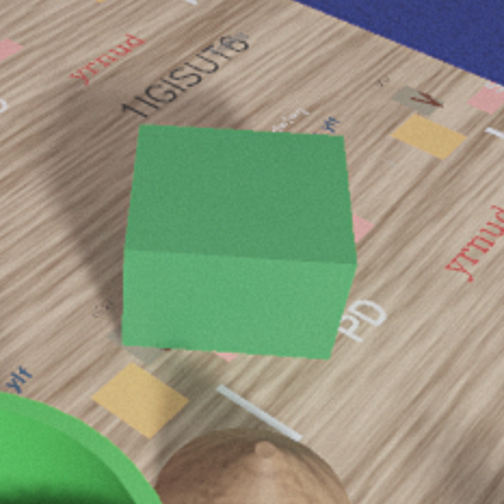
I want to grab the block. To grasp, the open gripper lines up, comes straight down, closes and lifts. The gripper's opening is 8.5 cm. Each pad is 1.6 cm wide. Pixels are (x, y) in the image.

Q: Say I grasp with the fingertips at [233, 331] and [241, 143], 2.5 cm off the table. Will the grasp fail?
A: No
